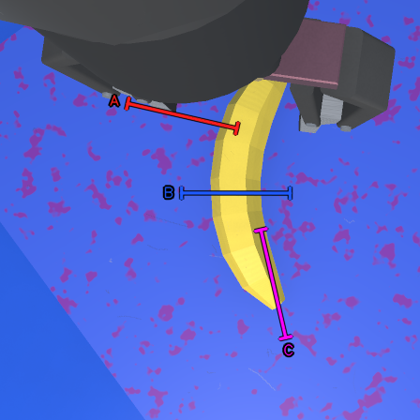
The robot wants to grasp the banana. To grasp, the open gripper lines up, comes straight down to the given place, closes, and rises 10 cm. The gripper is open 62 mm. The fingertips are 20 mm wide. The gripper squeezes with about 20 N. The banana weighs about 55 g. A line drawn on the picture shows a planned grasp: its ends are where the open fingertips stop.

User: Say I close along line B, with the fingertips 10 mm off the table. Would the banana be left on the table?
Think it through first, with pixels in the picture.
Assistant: Open fingertips: [181, 193] and [290, 193]
Way in: clear.
The fingers overlap it by 15 mm from their tips.
Width at the pads: 28 mm
Once gripped, the pads press on it head-on.
Weight: about 55 g
Center of mass: [246, 180], 7 mm horizontally from the middle of where it's gripped
The pads can hold that.
Answer: No.
